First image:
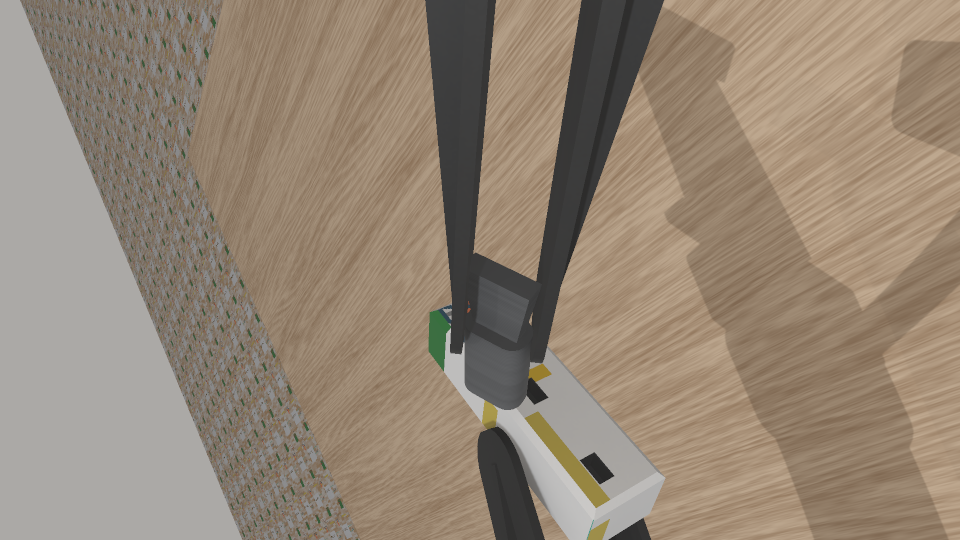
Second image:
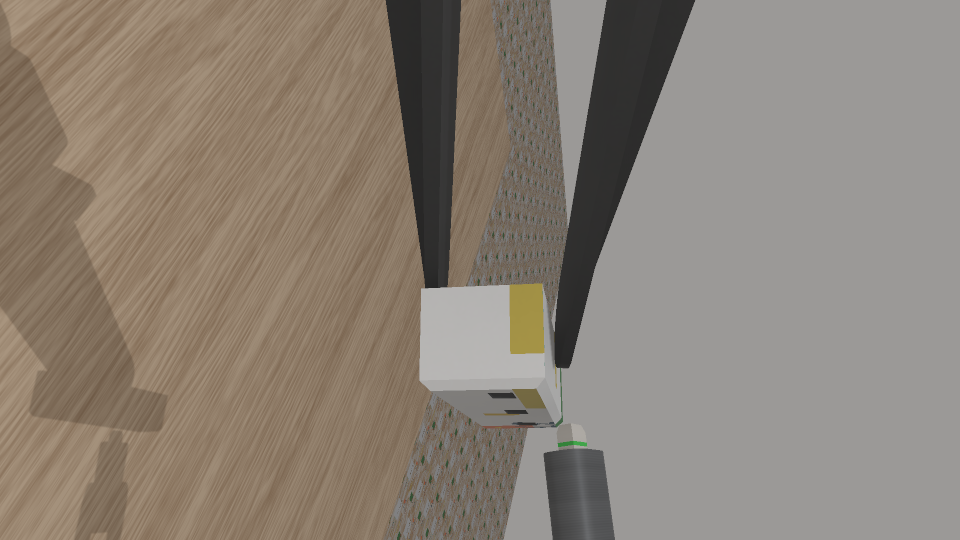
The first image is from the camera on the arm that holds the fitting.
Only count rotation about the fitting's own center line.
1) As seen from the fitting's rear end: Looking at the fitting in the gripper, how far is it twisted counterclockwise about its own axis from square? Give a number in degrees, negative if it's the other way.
-28
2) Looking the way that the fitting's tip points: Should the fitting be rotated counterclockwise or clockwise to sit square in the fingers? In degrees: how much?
counterclockwise, 28 deg
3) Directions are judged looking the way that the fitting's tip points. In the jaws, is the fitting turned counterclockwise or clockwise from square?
clockwise
